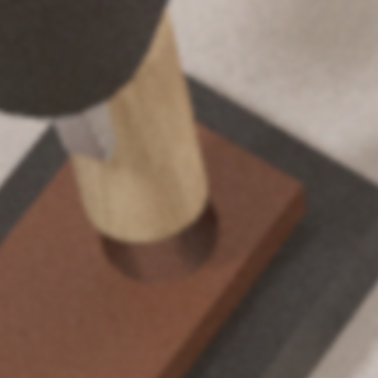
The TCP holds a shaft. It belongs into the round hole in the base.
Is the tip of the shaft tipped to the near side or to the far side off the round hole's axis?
near side
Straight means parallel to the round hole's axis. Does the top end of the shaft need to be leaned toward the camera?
Yes
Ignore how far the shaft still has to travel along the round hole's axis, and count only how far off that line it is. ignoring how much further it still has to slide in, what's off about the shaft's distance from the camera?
it's too close
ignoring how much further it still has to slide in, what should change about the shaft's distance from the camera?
make it farther
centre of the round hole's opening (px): [159, 230]
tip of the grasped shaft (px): [145, 193]
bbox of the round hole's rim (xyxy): [99, 177, 219, 283]
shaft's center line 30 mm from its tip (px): [125, 108]
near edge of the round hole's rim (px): [172, 282]
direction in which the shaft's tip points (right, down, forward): [0.00, 0.58, 0.82]
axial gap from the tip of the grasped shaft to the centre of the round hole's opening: 23.6 mm
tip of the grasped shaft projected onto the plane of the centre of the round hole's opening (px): [156, 238]
